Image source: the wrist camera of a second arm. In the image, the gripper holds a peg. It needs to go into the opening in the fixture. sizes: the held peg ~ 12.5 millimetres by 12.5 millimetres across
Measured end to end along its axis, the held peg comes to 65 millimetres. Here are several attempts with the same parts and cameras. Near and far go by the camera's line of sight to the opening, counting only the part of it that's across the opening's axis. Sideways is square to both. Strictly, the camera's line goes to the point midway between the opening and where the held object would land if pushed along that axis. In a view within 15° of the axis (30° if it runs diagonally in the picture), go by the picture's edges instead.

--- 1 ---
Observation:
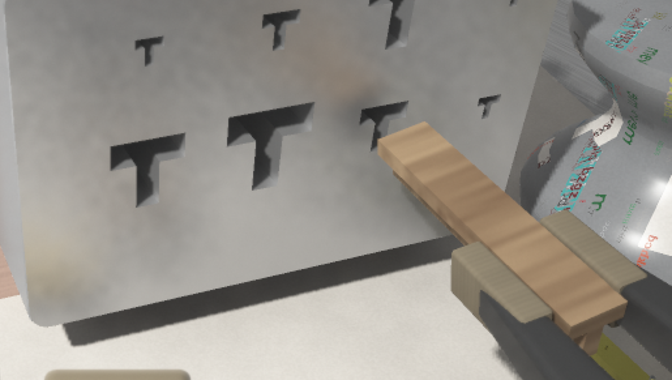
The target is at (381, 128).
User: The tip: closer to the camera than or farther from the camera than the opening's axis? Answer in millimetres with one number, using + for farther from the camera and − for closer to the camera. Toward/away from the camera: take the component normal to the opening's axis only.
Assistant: 1.4

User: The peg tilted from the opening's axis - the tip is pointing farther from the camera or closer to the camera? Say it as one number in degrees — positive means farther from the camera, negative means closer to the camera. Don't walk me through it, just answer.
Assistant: -4

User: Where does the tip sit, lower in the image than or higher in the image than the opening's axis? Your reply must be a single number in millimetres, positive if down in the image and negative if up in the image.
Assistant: 0.9

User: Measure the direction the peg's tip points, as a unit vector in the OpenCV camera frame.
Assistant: [-0.36, -0.60, 0.71]

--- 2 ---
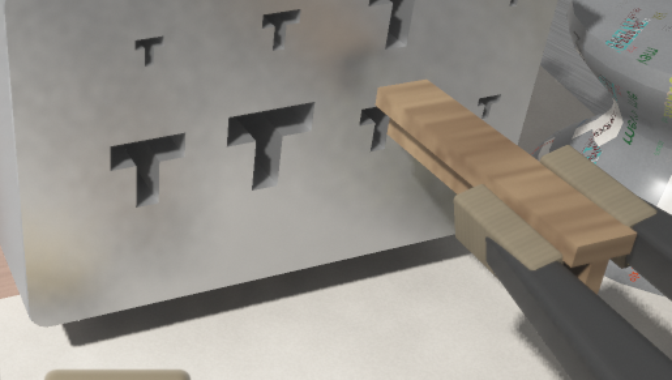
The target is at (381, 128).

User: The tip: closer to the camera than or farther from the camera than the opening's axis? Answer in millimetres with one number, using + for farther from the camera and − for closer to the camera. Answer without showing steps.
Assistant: -9.8

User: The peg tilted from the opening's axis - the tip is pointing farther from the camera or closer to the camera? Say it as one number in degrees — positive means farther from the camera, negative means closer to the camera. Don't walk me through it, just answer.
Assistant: 2

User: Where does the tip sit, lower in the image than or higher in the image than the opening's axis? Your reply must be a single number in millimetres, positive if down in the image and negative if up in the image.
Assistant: -5.9

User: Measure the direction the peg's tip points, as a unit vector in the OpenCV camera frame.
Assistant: [-0.32, -0.54, 0.78]

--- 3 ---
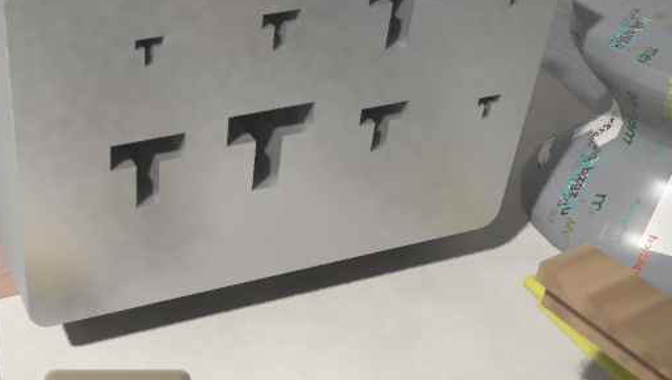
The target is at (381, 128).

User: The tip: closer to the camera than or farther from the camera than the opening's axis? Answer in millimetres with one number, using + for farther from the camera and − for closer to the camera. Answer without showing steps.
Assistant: -1.4

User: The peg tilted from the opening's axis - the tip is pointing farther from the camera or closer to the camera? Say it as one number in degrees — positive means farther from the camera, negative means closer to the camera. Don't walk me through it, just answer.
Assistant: -7

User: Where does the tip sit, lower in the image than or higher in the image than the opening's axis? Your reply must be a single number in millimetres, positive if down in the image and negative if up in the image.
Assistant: -1.9

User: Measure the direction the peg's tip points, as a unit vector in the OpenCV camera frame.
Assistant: [-0.48, -0.54, 0.69]
